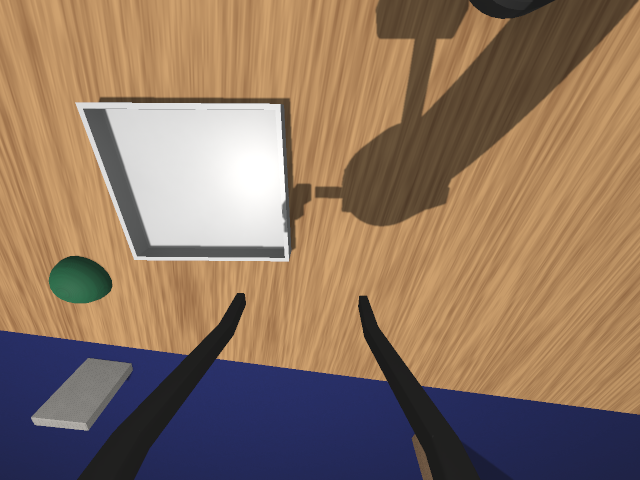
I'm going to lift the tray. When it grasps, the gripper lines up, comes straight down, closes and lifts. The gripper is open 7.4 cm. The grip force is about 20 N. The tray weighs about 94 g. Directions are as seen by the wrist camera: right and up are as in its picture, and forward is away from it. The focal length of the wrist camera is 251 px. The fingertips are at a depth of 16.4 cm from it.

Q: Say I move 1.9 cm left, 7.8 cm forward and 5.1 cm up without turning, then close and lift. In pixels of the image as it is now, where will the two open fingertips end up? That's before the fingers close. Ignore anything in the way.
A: (249, 227) and (326, 229)

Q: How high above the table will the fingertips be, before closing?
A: 1.2 cm

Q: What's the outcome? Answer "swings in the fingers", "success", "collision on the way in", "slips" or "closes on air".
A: success

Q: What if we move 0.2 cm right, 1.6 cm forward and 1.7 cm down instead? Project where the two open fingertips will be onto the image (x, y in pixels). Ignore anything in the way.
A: (255, 316) and (358, 318)

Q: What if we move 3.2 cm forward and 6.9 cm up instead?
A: (257, 201) and (352, 203)

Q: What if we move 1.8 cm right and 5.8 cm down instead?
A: (273, 387) and (386, 389)

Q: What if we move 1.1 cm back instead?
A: (239, 303) and (361, 305)
